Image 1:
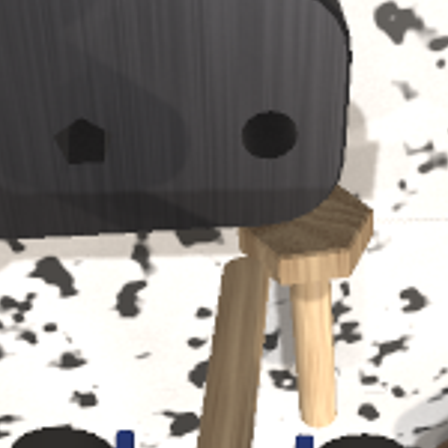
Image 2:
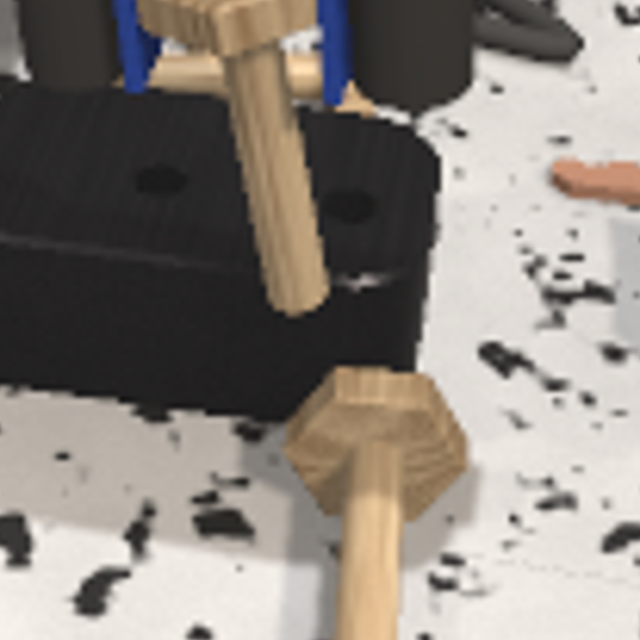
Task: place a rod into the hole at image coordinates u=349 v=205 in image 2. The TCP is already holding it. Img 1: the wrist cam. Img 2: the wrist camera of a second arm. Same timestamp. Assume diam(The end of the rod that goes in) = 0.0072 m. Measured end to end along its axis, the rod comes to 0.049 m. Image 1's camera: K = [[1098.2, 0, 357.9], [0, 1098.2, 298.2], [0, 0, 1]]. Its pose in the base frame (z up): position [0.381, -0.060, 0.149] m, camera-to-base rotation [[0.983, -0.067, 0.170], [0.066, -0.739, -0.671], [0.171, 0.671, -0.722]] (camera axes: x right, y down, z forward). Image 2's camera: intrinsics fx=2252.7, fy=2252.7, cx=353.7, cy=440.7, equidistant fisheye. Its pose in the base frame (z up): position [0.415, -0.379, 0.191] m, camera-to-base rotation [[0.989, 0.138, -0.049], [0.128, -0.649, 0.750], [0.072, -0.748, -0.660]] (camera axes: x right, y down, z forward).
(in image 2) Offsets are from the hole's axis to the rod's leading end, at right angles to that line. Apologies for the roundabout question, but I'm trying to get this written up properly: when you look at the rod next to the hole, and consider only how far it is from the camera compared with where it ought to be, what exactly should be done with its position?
Move it farther from the camera

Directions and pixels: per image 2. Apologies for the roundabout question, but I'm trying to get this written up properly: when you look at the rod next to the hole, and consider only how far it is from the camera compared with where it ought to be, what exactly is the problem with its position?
It's too close to the camera

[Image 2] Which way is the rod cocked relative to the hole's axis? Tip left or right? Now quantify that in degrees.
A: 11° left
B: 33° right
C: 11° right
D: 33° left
C

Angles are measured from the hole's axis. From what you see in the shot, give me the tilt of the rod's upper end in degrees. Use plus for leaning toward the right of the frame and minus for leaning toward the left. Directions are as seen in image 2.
-11°

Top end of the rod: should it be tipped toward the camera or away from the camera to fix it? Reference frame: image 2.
away
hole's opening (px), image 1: (269, 135)
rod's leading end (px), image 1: (246, 273)
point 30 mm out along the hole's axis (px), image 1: (298, 280)
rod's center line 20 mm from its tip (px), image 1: (232, 380)
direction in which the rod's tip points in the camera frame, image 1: [0.02, -0.74, 0.67]
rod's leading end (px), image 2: (298, 292)
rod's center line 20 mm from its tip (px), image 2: (273, 162)
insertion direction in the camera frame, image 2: [-0.07, 0.75, 0.66]
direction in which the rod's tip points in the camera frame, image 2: [0.13, 0.69, 0.71]
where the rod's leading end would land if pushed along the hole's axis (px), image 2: (297, 308)
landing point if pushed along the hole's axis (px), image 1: (245, 263)
